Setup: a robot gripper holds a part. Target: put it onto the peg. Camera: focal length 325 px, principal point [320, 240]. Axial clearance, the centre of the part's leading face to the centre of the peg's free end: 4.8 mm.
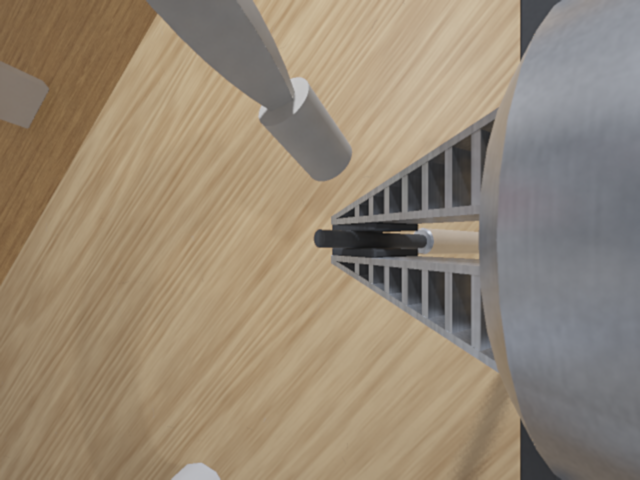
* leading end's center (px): [330, 161]
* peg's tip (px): [319, 238]
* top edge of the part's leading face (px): [339, 140]
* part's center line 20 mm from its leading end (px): [280, 98]
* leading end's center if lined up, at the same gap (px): [304, 238]
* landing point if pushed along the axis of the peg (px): [345, 164]
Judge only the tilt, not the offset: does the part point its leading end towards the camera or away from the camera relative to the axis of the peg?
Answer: away
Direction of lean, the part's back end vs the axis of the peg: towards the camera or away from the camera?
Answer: towards
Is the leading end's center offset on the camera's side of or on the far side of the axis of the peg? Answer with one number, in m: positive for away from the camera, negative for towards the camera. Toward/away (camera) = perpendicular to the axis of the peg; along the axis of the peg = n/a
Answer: -0.007
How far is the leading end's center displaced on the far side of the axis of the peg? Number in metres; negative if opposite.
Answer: -0.007
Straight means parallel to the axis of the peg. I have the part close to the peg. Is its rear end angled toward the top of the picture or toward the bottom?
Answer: Top
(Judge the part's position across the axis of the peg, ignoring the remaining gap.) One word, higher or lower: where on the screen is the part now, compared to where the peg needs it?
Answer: higher
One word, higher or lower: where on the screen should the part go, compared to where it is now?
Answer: lower
